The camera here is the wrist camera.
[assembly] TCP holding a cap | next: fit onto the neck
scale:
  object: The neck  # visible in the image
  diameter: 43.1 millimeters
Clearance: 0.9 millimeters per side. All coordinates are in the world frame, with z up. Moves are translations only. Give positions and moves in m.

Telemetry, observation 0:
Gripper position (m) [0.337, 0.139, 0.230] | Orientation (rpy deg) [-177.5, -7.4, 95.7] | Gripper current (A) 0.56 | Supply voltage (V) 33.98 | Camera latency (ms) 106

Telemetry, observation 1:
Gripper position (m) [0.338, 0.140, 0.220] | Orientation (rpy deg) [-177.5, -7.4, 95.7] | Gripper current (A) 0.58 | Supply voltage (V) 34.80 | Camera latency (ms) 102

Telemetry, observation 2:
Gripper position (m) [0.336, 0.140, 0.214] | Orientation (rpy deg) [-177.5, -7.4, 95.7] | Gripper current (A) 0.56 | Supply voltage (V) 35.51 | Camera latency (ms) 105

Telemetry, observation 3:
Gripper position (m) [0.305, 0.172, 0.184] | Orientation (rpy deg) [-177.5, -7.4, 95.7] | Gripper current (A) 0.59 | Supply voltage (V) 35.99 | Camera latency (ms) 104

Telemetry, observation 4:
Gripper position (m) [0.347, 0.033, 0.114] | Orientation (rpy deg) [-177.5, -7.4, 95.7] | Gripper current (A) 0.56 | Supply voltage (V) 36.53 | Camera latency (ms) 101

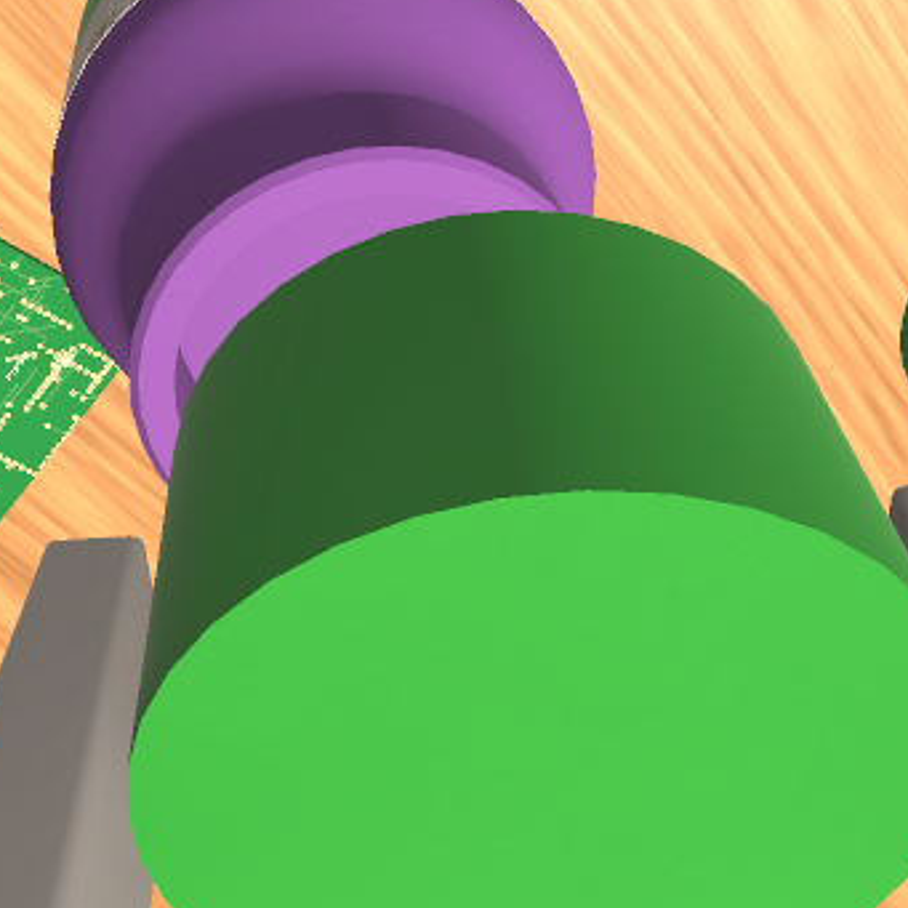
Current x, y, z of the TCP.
[0.347, 0.033, 0.114]
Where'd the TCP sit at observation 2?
[0.336, 0.140, 0.214]
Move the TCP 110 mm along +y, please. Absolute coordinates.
[0.347, 0.143, 0.114]
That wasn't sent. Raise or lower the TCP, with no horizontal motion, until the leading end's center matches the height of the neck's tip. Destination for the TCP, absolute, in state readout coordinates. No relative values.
[0.347, 0.033, 0.099]
